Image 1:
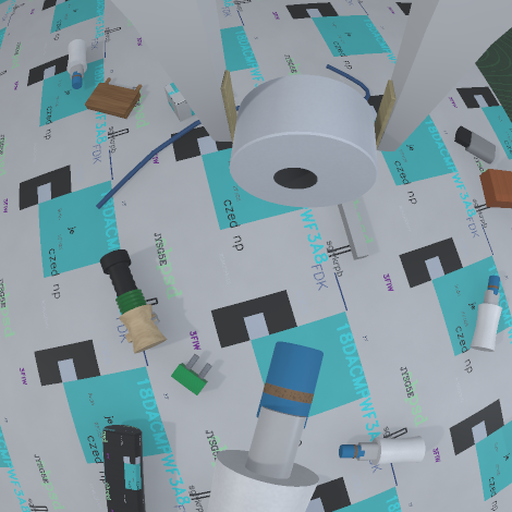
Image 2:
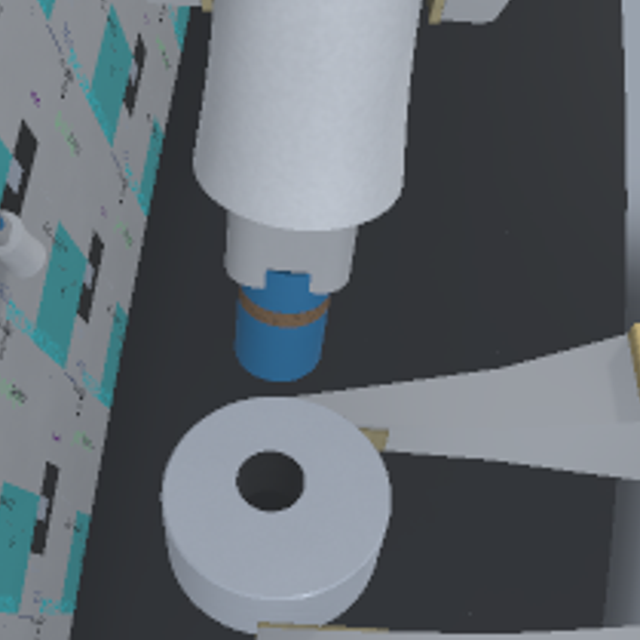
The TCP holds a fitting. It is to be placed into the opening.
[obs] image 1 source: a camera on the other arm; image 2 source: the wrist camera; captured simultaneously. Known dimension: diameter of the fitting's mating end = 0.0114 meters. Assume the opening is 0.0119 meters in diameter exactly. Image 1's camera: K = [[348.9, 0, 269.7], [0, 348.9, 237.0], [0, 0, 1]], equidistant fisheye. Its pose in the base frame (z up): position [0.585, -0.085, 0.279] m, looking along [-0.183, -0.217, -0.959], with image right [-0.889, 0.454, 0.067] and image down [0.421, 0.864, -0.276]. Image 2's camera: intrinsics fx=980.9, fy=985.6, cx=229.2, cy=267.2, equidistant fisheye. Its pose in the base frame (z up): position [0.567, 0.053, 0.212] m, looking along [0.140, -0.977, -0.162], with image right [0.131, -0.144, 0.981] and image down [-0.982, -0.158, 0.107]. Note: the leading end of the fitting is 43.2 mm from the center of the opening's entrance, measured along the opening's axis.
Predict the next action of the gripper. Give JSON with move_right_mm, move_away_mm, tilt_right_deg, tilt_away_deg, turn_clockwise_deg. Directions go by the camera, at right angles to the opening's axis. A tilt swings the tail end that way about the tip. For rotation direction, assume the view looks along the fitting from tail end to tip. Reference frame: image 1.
{"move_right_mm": -3.5, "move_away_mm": -0.2, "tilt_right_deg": 10, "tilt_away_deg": 3, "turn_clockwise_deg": 0}
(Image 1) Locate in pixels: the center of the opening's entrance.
[295, 178]
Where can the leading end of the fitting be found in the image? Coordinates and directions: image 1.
[300, 347]
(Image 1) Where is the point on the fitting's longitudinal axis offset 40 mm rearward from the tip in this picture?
[256, 504]
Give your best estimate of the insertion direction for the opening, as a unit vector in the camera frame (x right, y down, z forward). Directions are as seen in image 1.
[0.08, -0.94, 0.33]
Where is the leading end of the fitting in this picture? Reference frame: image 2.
[277, 351]
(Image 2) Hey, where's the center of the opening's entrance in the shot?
[270, 480]
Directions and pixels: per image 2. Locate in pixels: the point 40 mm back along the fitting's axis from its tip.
[307, 86]
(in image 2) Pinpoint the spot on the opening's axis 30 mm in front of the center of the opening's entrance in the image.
[276, 384]
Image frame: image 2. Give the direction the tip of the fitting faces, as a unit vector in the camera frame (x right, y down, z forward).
[-0.05, 0.76, 0.64]
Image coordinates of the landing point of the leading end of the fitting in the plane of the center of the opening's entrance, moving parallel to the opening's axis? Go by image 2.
[268, 499]
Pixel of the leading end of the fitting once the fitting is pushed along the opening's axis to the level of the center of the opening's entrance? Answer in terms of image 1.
[308, 180]
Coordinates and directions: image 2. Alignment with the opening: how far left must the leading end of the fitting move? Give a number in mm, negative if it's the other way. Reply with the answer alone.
-0.2
